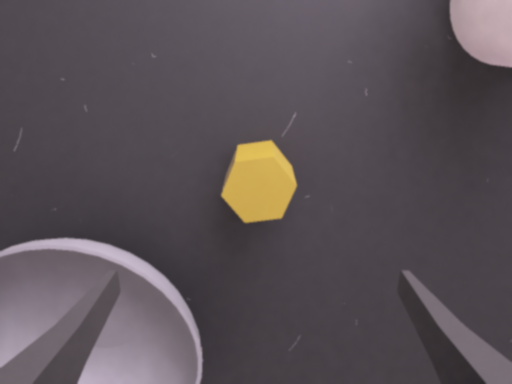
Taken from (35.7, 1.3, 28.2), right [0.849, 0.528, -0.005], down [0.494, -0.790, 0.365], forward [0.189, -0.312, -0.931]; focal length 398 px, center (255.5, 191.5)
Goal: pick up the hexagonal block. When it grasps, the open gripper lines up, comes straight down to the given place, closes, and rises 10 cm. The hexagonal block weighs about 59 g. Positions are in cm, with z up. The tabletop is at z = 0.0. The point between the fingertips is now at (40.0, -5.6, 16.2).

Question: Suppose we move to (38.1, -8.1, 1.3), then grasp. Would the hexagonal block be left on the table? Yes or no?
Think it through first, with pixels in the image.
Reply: Open fingertips: (146, 174) and (285, 174)
Their height above the table: 1.3 cm
Way in: a finger hits the hexagonal block at (287, 194).
Answer: Yes

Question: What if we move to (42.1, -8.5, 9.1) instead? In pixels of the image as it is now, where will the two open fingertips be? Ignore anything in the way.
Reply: (173, 263) and (352, 263)

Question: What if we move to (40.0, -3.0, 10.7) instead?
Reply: (181, 172) and (395, 172)
